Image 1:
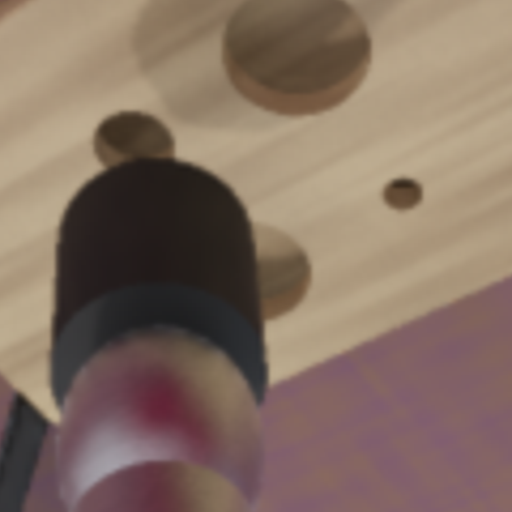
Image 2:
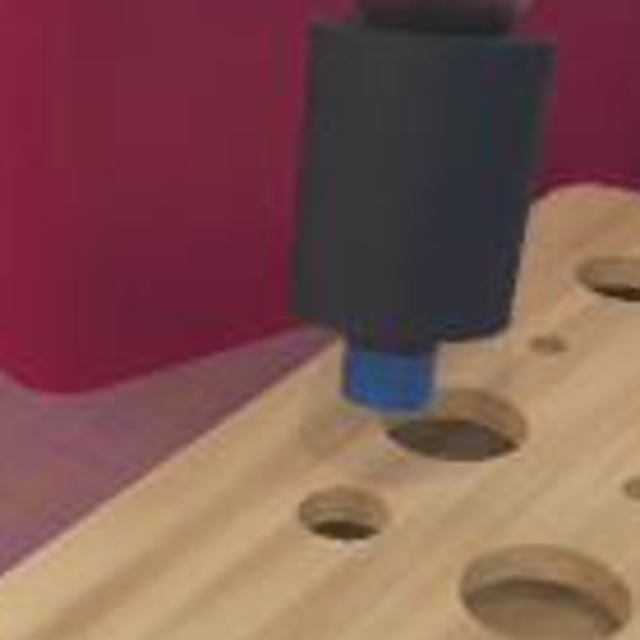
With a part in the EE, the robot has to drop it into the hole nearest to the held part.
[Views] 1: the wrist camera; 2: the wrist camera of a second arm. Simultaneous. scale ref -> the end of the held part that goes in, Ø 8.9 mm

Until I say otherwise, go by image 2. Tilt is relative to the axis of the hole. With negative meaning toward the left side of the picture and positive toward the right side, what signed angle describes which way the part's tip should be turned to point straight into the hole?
+1.7°
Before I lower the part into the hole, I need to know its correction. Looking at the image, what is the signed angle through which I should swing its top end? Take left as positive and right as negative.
1.7°
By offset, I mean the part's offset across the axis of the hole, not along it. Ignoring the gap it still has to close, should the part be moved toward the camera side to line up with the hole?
Yes
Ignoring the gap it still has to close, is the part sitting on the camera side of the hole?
No
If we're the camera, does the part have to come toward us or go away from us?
toward us
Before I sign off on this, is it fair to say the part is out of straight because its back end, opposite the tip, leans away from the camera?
Yes
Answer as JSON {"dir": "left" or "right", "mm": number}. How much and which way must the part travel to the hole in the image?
{"dir": "left", "mm": 3}
